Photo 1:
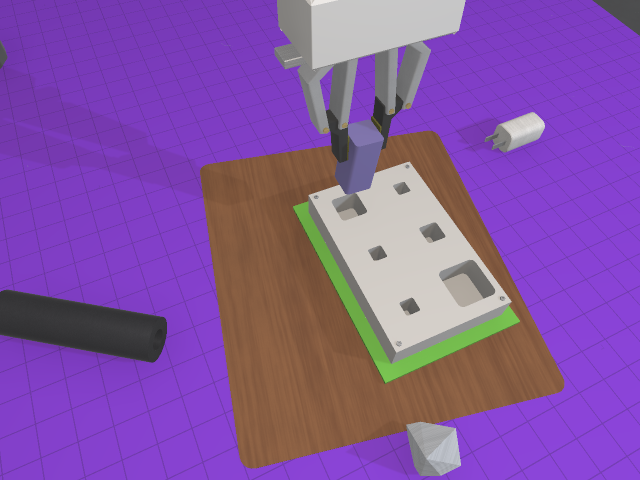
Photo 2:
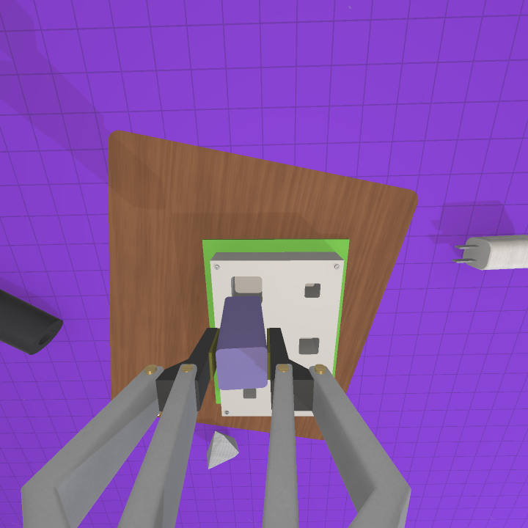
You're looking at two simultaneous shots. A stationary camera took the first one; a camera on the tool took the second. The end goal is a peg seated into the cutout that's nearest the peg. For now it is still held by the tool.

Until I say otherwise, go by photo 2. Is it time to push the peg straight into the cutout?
No. Tilt the peg's rear end 4° left, pivoting on its tip. Then slide it straight in.
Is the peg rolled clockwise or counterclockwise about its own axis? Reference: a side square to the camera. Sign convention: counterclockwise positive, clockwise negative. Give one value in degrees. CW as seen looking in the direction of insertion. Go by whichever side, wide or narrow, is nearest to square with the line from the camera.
2
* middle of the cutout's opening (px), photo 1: [349, 206]
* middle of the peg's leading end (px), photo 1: [352, 181]
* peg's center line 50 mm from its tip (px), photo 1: [362, 139]
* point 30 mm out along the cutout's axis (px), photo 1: [351, 185]
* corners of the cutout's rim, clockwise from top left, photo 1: [330, 200], [355, 191], [368, 212], [342, 221]
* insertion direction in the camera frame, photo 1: [-0.03, 0.55, 0.83]
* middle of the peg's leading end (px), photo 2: [243, 312]
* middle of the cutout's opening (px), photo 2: [246, 290]
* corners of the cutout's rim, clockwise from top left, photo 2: [230, 276], [262, 276], [262, 304], [232, 304]
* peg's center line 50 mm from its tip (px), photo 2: [242, 359]
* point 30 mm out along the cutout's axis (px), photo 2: [244, 307]
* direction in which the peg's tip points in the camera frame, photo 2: [-0.07, -0.32, 0.95]
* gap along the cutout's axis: 36 mm
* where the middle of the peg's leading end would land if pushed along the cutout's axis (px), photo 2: [246, 290]
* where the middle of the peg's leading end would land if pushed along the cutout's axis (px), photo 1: [349, 206]
